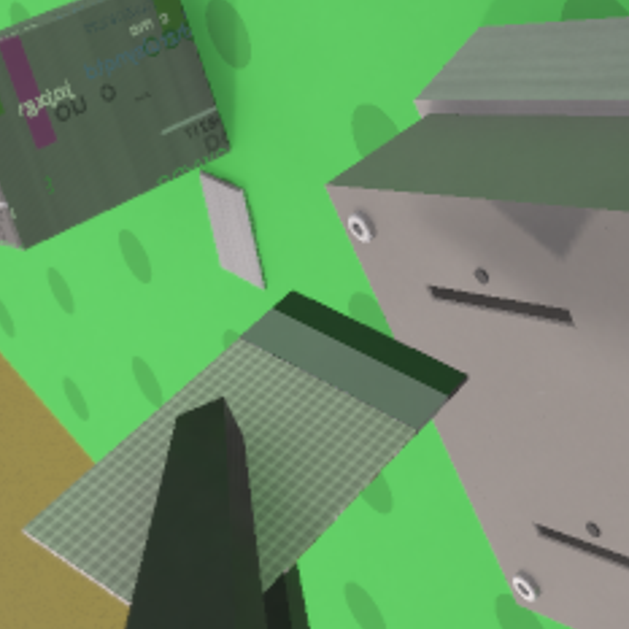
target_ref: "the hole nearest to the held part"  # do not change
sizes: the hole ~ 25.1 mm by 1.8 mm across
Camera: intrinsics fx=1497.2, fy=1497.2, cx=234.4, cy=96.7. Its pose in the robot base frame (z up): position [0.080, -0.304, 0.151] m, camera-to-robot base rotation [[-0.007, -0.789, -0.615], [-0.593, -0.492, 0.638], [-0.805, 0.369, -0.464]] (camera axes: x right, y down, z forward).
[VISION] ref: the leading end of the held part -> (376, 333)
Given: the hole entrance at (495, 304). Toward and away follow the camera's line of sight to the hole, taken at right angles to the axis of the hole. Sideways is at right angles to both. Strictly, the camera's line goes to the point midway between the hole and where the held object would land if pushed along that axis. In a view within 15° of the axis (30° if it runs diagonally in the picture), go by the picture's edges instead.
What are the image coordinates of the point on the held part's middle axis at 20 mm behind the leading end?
(267, 438)
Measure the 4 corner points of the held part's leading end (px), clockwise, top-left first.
(293, 289), (466, 374), (466, 380), (293, 295)
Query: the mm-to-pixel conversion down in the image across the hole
8.8
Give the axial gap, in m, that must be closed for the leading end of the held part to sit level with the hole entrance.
0.0141 m
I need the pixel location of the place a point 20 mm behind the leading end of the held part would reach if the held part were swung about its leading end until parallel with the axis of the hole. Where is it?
(243, 434)
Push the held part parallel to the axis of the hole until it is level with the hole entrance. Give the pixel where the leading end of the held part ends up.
(462, 268)
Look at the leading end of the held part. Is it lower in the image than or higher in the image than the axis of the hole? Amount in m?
0.0056 m higher
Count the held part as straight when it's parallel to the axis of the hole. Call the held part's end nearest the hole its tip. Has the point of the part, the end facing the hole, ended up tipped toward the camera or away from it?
Away from it
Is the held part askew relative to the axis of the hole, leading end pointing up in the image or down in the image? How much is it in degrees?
6° up
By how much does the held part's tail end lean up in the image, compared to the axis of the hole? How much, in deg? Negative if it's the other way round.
-6
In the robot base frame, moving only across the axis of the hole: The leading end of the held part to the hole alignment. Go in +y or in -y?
-y
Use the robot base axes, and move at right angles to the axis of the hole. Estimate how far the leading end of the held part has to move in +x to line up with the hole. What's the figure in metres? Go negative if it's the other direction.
-0.0021
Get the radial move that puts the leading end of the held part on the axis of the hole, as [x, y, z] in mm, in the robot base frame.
[-2.1, -5.3, -0.5]
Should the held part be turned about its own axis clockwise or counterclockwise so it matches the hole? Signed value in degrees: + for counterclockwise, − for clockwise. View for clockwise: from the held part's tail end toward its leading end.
27
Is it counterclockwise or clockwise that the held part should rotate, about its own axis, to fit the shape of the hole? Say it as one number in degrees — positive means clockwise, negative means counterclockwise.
-27
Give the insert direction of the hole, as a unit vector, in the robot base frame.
[0.10, 0.06, -0.99]
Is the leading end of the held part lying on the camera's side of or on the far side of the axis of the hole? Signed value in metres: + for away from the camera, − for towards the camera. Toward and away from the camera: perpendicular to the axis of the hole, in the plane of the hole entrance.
0.0009
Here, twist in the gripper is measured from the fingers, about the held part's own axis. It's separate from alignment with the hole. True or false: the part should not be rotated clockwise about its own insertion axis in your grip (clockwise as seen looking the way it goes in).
True
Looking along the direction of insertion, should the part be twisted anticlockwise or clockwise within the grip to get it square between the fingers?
anticlockwise
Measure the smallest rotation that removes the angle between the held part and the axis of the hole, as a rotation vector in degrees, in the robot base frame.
[-10, -7, -1]
